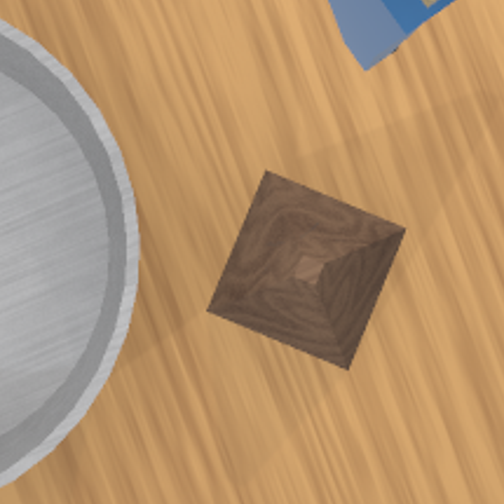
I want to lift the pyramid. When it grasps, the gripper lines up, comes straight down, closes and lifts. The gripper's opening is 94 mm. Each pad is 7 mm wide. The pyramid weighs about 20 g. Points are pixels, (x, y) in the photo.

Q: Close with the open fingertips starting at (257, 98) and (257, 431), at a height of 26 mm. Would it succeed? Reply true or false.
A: false
